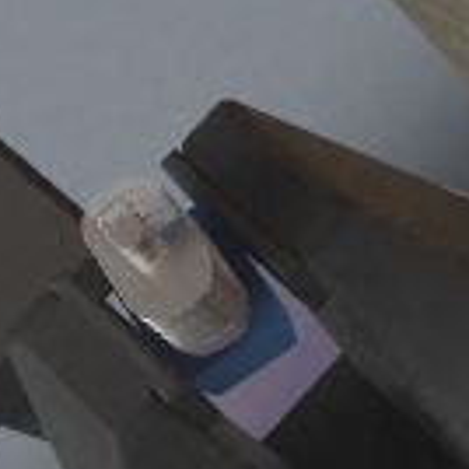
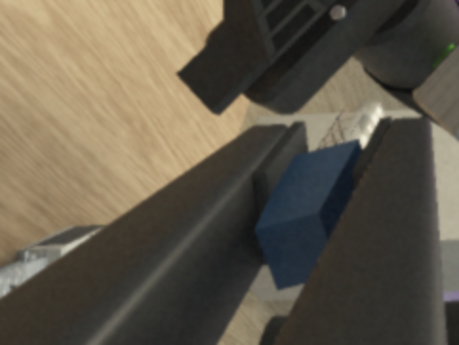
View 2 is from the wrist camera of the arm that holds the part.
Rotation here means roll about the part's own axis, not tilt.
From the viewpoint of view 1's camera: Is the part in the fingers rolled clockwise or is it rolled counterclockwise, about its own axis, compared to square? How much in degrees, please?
clockwise, 13 degrees

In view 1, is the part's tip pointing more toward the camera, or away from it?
toward

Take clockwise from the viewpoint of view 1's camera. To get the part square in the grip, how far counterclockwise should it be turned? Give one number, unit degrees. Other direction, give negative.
13

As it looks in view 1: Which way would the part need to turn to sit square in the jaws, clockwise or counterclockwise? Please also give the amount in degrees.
counterclockwise, 13 degrees

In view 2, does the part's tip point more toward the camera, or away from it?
away
